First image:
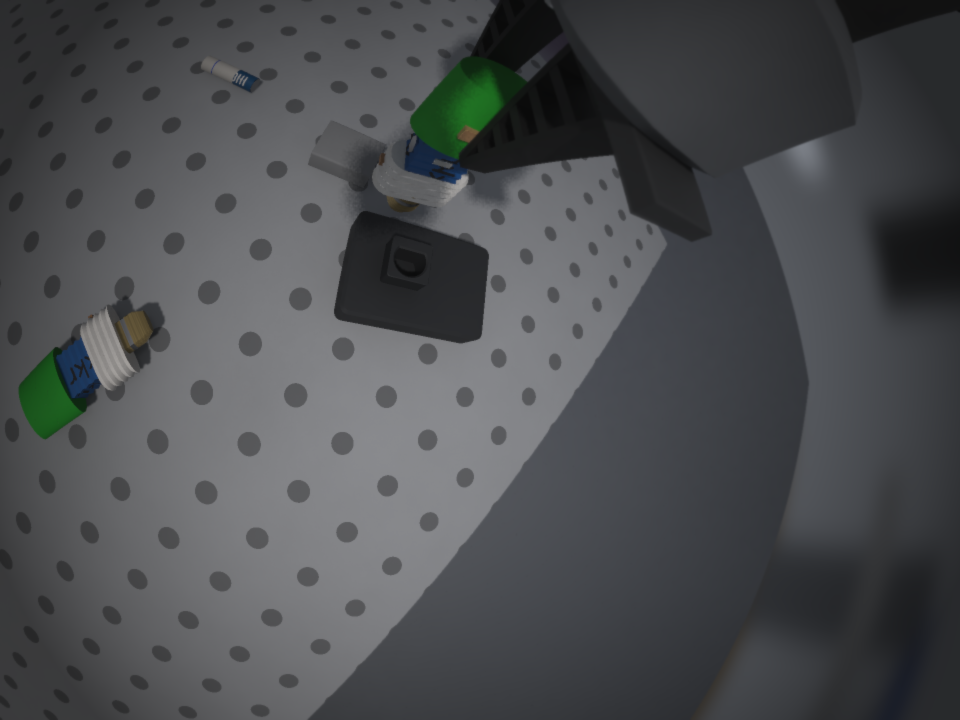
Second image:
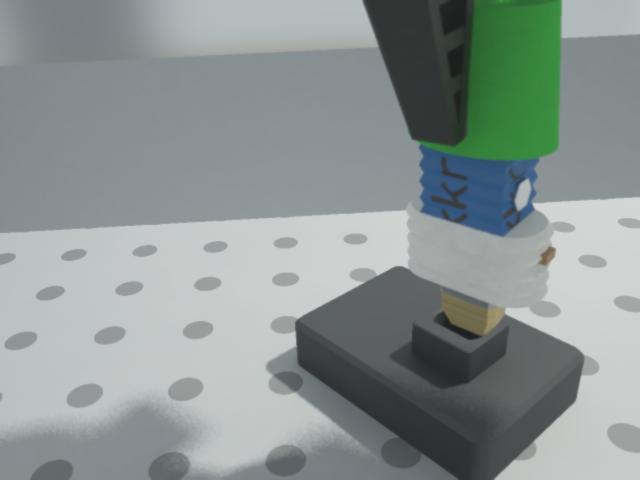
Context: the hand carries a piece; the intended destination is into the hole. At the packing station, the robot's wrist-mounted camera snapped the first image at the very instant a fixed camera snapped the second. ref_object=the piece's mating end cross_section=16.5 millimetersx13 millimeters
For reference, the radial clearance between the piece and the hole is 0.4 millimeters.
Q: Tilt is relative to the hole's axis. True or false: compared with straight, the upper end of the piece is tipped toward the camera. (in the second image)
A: True
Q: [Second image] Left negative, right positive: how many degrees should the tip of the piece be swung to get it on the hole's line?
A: -2°
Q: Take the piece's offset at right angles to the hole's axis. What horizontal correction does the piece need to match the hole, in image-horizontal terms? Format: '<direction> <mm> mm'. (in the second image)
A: left 3.3 mm
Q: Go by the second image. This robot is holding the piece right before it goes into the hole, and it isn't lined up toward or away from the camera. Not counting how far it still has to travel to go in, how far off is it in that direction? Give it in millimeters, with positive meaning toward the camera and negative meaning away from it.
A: +25.6 mm
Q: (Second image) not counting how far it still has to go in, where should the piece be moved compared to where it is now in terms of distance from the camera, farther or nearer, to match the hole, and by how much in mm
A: farther, 25.6 mm
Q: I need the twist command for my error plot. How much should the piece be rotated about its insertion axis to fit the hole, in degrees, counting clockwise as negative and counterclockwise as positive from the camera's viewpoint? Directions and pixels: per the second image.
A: -6°
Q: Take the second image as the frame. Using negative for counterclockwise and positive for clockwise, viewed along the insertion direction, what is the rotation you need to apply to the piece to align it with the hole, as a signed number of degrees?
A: +6°
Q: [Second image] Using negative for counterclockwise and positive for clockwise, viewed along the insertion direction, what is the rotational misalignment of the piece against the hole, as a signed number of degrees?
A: -6°
